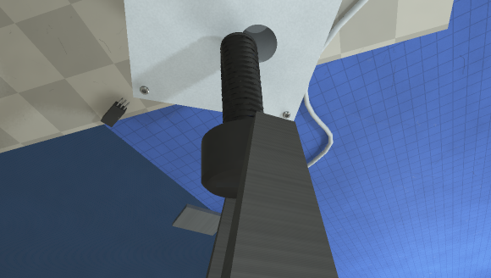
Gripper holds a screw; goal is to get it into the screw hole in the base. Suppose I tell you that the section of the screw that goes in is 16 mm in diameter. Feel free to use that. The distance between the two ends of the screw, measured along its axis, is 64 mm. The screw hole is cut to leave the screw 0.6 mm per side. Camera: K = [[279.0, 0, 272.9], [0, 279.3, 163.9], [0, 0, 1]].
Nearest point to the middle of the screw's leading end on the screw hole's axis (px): [258, 49]
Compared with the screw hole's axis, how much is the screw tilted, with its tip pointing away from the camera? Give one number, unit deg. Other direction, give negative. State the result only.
-17
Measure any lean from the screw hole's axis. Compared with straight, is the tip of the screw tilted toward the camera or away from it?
The tip is tilted 17° toward the camera.
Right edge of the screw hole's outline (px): [277, 43]
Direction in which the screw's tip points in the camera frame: [-0.10, -0.90, 0.43]
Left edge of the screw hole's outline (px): [238, 45]
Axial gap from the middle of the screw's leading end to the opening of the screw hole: 5 mm
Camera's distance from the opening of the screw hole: 13.6 cm
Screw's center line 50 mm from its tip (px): [245, 148]
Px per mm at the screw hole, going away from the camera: 2.2
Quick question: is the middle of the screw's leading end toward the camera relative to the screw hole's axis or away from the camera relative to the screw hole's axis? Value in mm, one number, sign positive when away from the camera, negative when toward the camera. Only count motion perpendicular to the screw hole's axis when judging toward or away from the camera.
-1
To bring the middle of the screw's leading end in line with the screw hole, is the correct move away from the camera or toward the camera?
Away
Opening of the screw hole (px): [258, 44]
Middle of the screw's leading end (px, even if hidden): [238, 46]
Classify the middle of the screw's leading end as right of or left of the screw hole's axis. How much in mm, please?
Left, 9 mm
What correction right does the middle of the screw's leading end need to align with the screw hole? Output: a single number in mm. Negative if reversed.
9
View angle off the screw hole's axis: 24°
